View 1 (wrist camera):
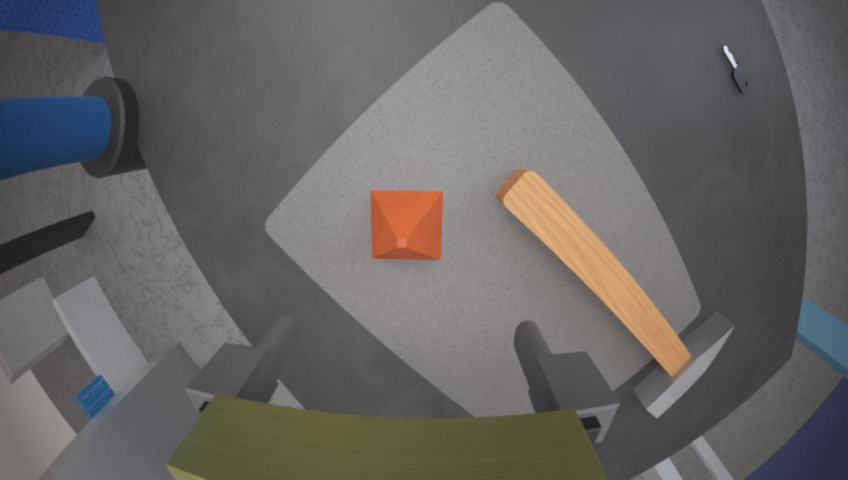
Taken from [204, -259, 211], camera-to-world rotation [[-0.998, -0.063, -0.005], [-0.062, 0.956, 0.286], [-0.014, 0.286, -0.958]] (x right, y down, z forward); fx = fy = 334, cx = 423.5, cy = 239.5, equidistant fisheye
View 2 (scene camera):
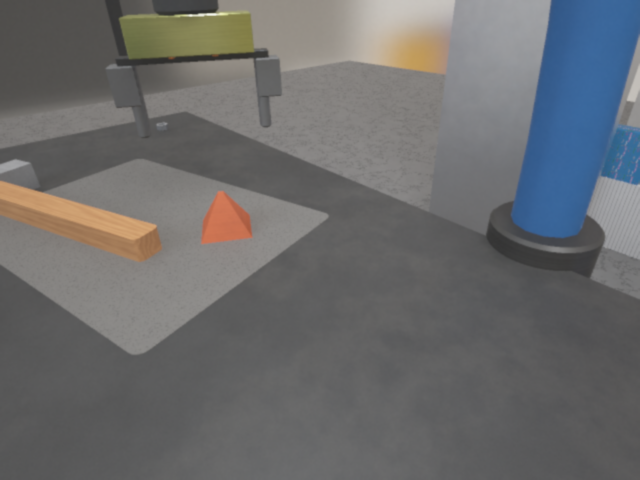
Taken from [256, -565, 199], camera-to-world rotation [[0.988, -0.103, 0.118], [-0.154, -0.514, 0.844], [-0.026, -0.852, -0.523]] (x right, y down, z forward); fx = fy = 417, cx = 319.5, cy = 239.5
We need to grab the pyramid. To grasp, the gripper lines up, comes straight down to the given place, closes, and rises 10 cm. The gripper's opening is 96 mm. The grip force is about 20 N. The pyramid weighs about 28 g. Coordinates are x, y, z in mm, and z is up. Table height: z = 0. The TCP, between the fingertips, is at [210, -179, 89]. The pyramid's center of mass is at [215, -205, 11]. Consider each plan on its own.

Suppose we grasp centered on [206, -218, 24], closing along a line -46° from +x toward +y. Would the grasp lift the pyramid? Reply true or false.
false

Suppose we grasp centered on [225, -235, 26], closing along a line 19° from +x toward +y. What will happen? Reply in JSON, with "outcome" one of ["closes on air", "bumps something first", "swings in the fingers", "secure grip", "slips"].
{"outcome": "closes on air"}

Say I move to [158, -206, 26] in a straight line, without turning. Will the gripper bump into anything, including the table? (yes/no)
yes
